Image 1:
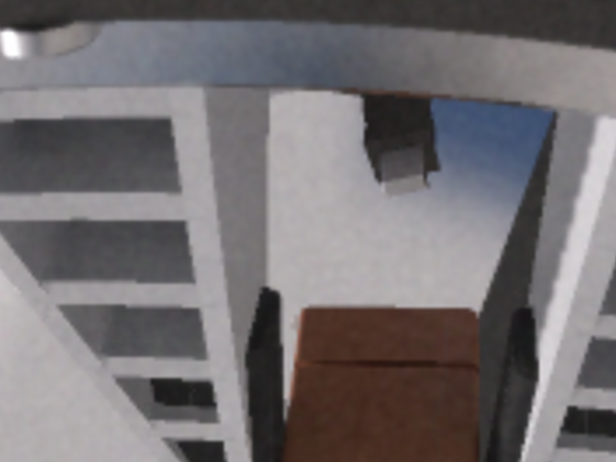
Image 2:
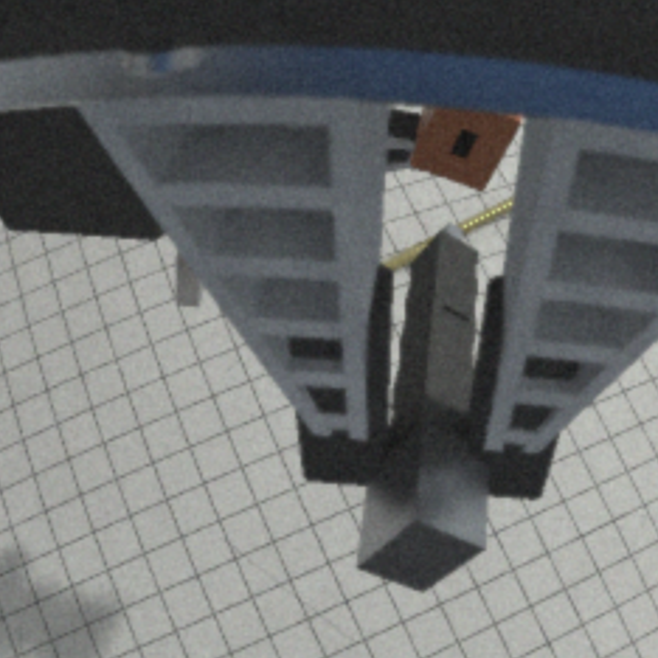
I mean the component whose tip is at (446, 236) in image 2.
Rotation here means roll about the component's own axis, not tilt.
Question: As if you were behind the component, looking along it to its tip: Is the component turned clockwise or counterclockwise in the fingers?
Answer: Clockwise
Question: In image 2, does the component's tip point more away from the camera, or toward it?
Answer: Away
